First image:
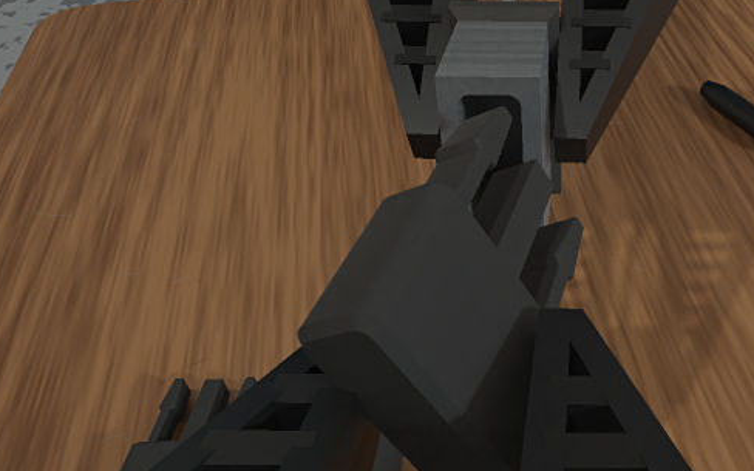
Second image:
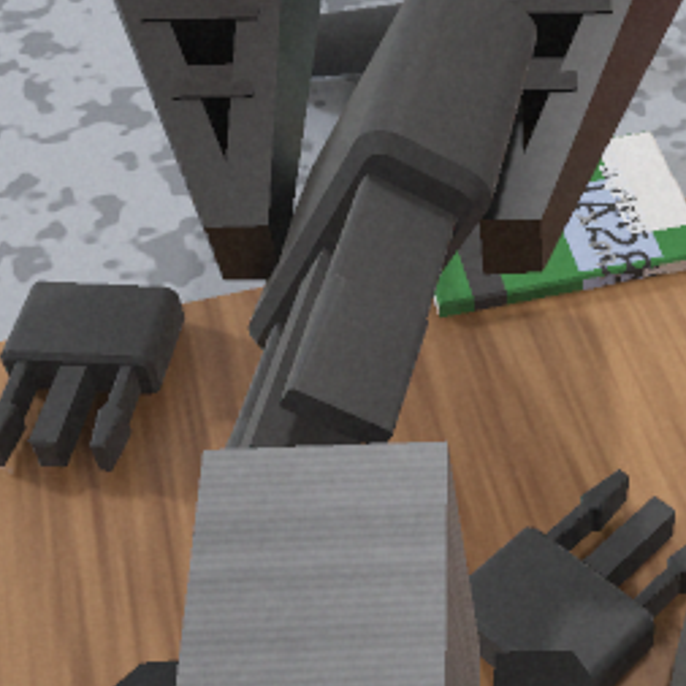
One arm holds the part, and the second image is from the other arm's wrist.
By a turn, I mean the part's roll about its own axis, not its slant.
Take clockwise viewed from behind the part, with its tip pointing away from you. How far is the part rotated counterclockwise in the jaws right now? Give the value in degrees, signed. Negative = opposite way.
29
